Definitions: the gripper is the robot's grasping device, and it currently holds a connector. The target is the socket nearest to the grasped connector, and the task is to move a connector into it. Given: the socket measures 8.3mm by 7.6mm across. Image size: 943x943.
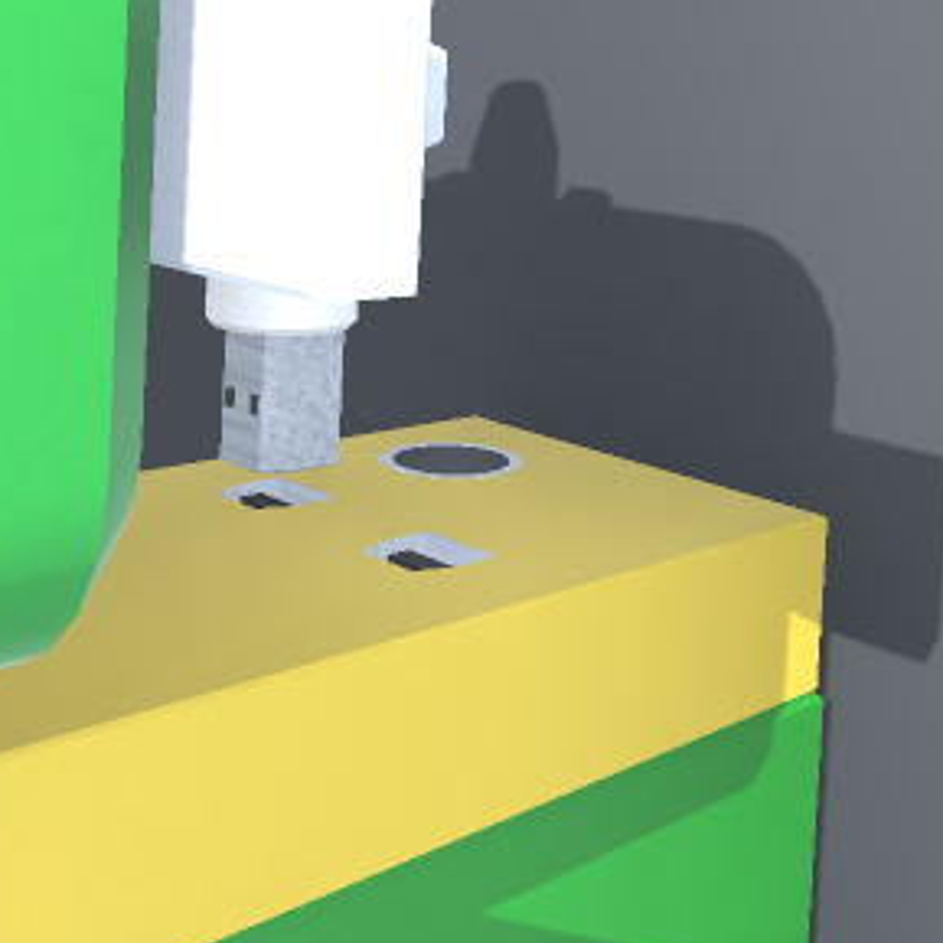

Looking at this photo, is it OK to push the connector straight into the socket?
Yes. It's lined up and straight, so push it straight in.
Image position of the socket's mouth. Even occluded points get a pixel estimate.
[272, 493]
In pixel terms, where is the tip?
[275, 461]
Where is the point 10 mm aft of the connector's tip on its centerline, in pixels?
[280, 346]
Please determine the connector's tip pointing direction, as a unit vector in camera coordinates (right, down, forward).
[-0.06, 1.00, 0.05]
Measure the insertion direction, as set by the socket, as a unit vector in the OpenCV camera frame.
[-0.06, 1.00, 0.05]
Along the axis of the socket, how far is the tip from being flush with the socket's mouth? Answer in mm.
2.9 mm
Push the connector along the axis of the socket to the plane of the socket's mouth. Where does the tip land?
[273, 493]
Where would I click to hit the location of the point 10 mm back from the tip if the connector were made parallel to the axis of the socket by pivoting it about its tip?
[280, 346]
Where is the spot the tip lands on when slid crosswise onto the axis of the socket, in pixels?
[274, 461]
